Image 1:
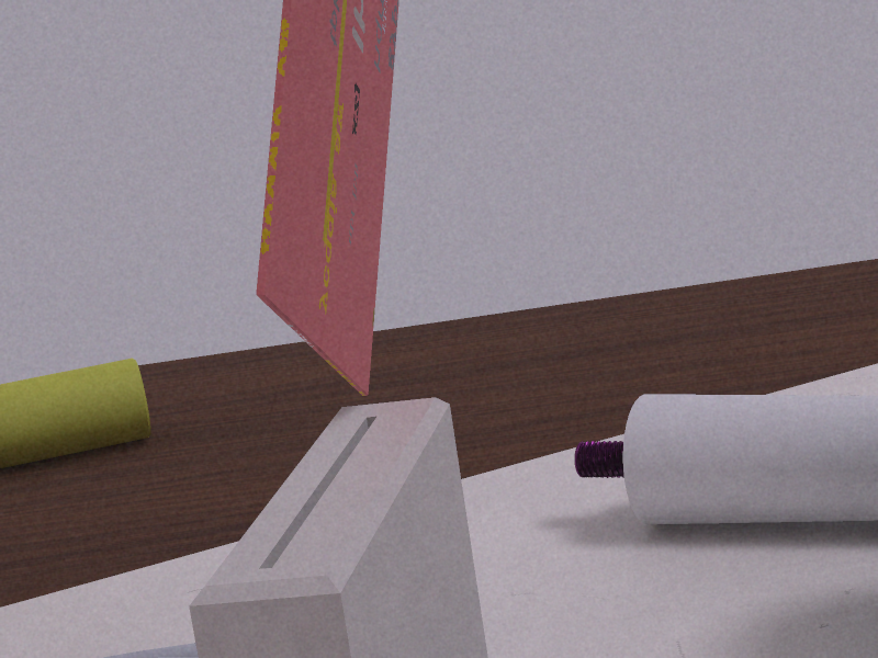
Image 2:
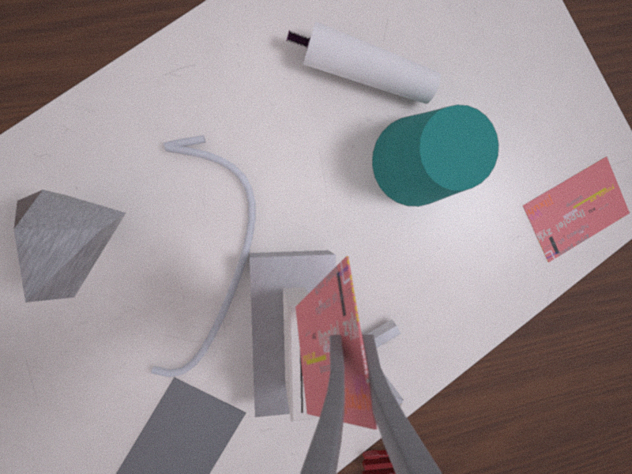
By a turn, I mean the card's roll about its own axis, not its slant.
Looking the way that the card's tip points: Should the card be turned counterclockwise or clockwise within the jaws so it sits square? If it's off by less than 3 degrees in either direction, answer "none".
clockwise
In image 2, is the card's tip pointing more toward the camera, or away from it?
away
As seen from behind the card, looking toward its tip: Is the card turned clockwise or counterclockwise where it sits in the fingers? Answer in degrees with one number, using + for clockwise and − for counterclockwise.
-6.6
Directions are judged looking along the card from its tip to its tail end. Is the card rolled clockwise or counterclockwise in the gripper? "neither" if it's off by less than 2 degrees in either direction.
clockwise
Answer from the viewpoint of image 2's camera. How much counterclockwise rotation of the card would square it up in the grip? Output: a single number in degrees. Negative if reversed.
-6.6
